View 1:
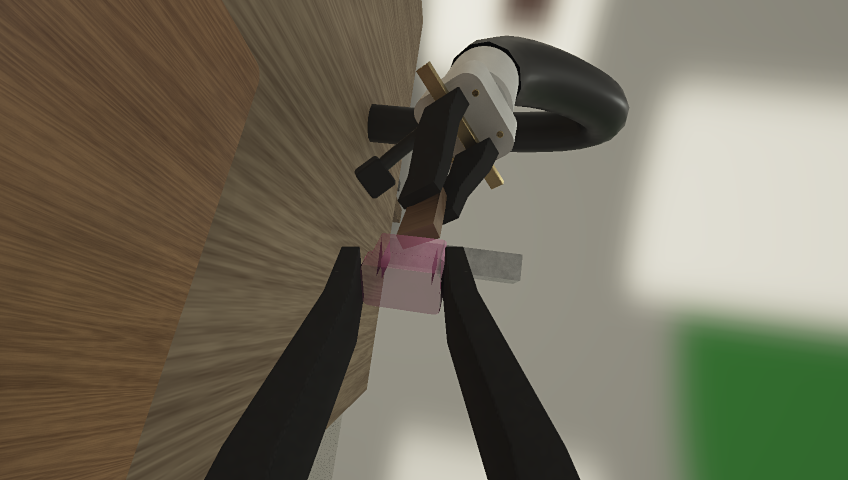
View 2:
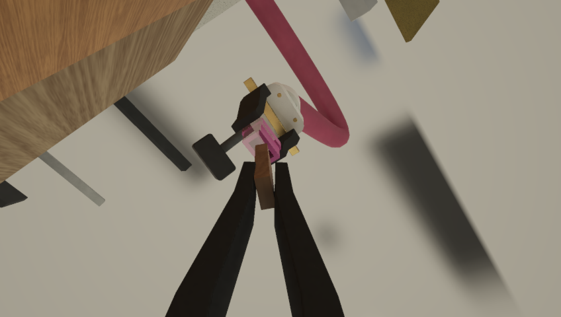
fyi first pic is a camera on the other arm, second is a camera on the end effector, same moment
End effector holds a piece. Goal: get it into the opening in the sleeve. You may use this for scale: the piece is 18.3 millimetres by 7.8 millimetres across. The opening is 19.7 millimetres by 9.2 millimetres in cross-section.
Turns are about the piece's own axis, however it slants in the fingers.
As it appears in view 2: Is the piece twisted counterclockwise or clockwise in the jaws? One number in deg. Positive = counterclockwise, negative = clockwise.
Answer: 11
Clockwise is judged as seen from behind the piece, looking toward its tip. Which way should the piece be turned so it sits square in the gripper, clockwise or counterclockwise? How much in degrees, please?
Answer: Clockwise, 11°
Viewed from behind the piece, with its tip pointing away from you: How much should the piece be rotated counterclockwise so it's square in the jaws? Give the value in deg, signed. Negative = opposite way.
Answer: -11
